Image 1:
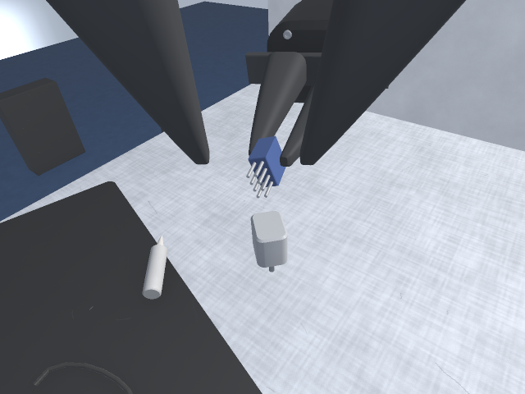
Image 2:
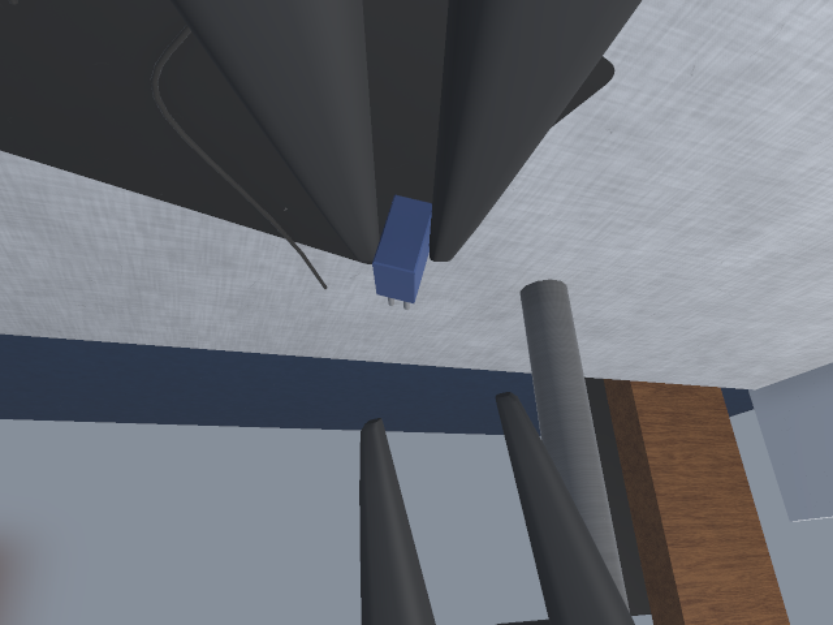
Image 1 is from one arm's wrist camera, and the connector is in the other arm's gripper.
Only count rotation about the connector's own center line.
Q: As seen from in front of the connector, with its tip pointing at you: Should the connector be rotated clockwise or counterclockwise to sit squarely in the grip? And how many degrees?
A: 15° clockwise

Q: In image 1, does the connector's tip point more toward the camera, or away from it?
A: Toward

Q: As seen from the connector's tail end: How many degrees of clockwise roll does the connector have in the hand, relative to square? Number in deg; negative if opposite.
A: 15

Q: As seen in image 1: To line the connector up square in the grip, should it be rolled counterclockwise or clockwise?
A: Clockwise
